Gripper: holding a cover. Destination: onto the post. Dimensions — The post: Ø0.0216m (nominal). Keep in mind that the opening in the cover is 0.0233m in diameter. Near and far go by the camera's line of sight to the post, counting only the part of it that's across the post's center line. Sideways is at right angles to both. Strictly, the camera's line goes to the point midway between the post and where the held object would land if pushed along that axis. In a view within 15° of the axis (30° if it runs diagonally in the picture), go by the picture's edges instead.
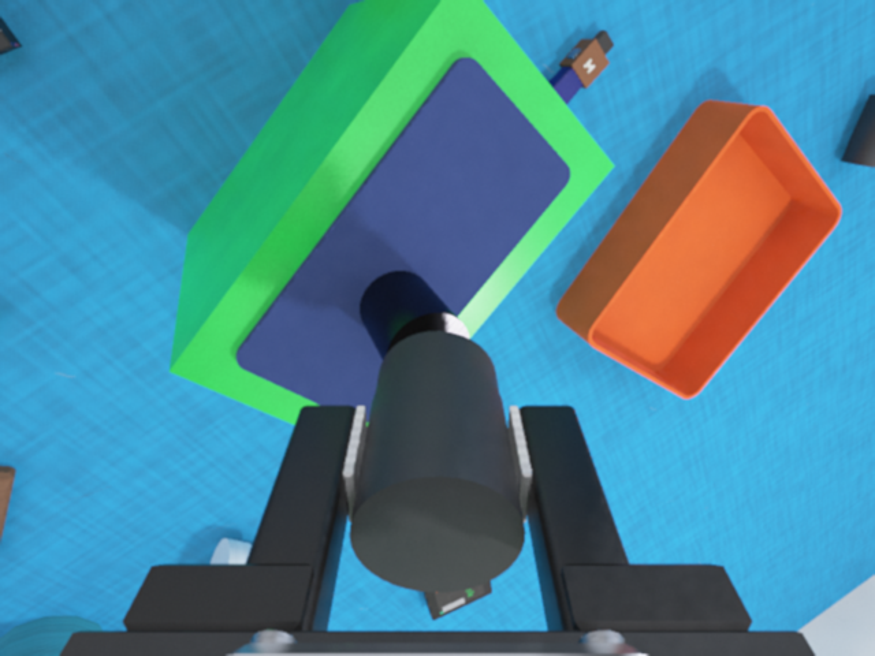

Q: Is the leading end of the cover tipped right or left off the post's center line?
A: right

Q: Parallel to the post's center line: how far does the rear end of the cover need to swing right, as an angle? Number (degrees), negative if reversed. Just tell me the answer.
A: 18.9

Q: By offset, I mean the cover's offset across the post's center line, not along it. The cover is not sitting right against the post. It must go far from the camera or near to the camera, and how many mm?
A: Near to the camera, by 0.9 mm.

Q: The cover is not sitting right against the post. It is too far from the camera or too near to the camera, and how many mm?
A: Too far from the camera, by 0.9 mm.
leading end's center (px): (437, 381)
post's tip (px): (429, 353)
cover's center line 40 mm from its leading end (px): (437, 527)
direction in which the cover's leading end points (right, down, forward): [0.00, -0.51, 0.86]
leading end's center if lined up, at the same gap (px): (443, 373)
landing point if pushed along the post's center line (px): (423, 360)
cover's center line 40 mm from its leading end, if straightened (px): (522, 510)
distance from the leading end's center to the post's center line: 2.3 mm
